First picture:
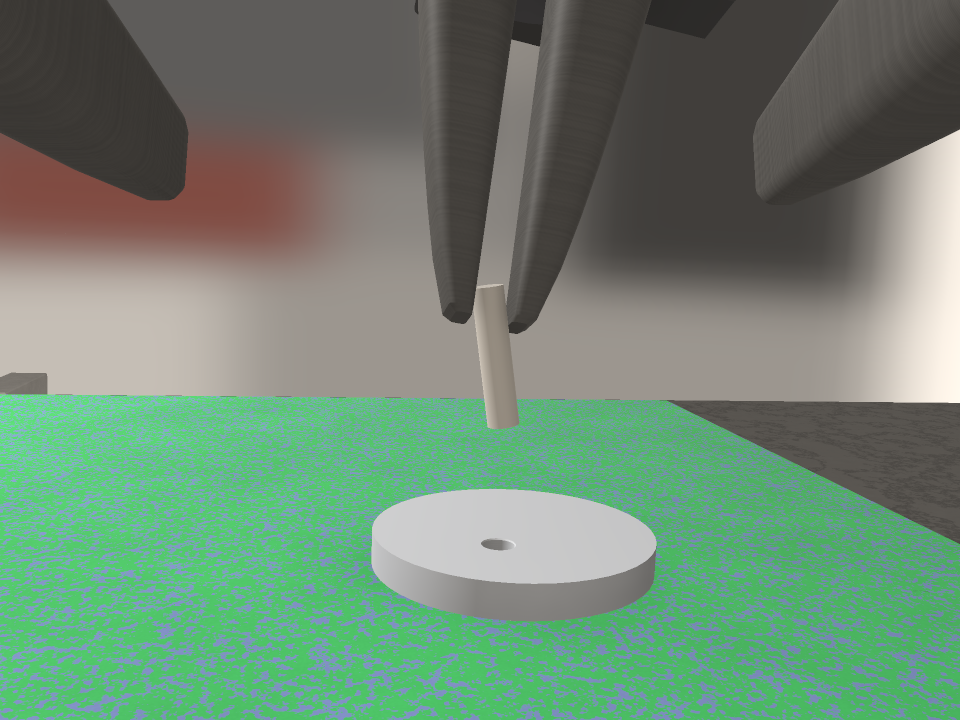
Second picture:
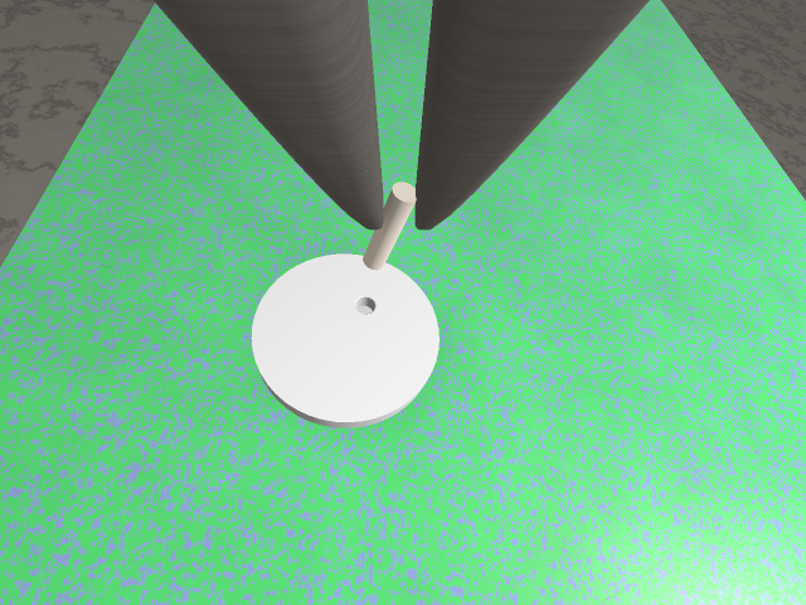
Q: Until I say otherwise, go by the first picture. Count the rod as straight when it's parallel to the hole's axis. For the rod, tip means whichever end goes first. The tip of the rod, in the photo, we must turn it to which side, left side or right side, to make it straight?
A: left
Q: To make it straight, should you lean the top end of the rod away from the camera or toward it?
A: away
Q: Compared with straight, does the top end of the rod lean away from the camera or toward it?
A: toward
